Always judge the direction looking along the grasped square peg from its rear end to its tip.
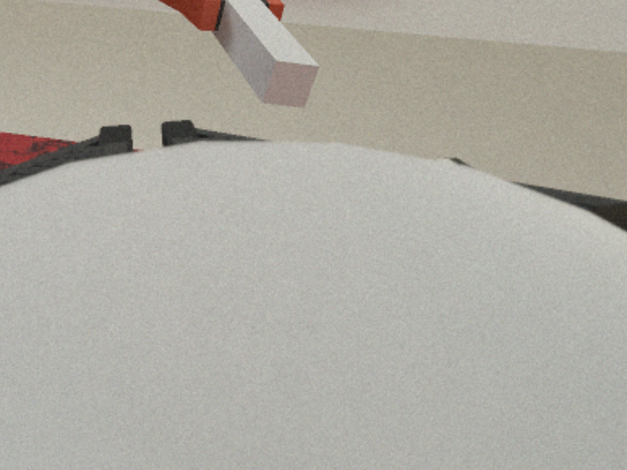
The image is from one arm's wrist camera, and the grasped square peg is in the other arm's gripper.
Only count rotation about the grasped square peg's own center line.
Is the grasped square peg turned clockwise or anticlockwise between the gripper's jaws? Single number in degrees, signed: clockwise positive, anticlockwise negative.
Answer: -3
